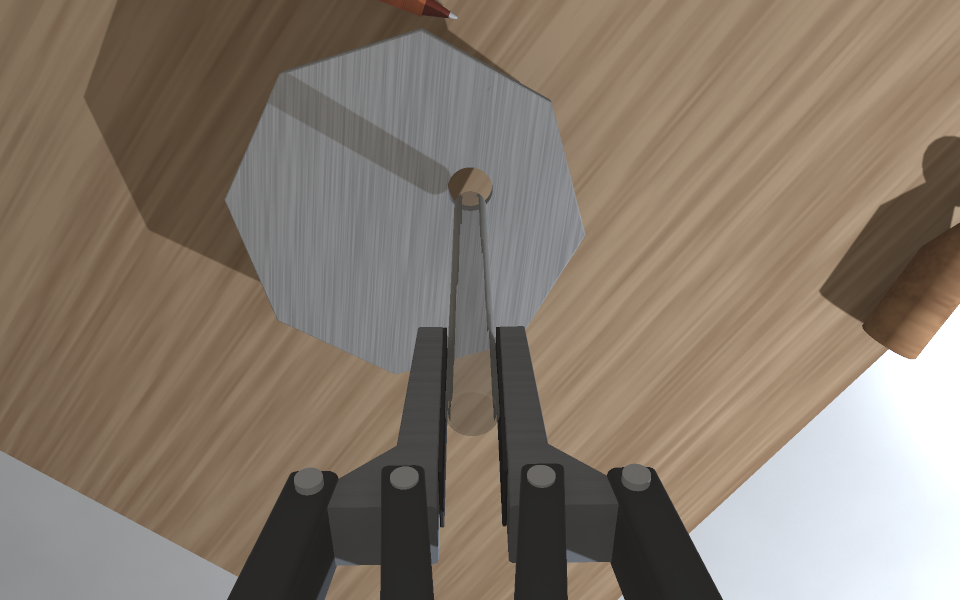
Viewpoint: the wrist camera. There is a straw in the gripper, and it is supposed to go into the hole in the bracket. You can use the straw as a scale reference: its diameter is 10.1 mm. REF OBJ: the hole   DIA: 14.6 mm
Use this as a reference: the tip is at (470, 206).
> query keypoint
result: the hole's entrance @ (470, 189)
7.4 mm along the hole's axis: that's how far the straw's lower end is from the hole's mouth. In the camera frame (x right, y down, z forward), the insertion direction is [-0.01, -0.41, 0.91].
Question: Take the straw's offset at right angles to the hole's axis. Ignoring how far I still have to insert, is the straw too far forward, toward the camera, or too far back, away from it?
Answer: It's too far back.

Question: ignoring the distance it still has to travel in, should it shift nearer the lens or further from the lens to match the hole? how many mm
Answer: nearer the lens, 3.4 mm

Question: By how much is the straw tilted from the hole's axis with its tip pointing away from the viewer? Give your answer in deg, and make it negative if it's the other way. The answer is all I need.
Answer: 0

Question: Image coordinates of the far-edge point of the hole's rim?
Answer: (470, 210)

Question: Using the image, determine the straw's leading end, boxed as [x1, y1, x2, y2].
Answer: [454, 191, 486, 221]

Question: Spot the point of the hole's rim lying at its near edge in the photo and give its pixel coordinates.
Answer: (469, 167)

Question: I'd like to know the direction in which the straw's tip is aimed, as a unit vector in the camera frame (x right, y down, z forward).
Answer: [-0.01, -0.41, 0.91]

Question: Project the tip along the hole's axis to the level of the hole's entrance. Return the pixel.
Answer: (470, 199)

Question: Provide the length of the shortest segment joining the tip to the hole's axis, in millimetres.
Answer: 3.4 mm
